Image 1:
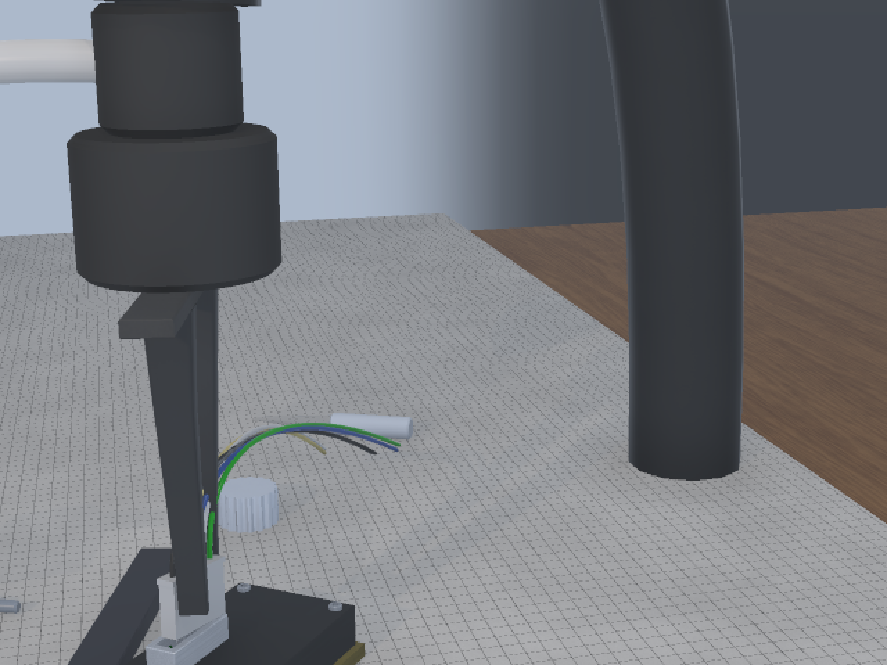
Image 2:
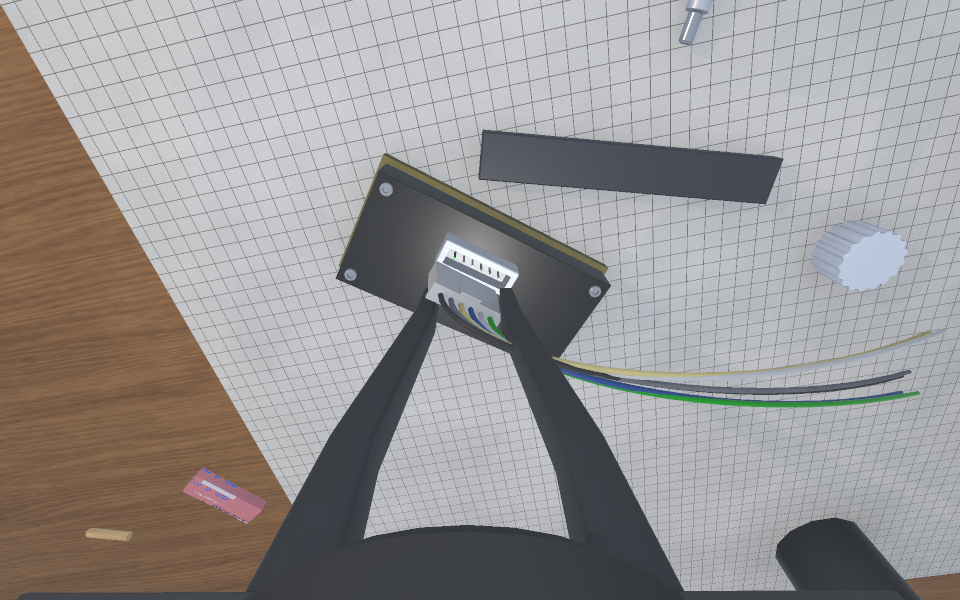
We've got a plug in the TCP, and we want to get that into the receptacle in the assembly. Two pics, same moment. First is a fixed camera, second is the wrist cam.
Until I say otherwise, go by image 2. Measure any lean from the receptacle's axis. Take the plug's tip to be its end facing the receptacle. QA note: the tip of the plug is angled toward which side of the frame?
Left
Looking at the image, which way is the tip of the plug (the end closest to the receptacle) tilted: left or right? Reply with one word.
left
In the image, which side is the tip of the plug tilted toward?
Left
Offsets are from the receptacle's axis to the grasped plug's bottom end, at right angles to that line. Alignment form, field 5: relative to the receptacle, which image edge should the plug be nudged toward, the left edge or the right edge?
Right edge
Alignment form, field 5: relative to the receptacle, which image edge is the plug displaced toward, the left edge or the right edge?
Left edge
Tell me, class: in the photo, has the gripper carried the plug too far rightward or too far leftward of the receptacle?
It has carried it too far leftward.
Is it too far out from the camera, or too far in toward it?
Too far out from the camera, 3.5 mm.
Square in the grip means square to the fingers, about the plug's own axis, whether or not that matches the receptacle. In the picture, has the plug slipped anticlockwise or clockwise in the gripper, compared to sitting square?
clockwise
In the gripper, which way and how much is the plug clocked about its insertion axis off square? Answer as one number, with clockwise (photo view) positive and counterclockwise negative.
30°
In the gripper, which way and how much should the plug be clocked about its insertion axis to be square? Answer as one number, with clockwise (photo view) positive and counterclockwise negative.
-30°
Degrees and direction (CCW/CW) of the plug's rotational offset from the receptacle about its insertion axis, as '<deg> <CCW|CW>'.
3 CW
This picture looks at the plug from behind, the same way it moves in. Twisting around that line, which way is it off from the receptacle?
Clockwise.
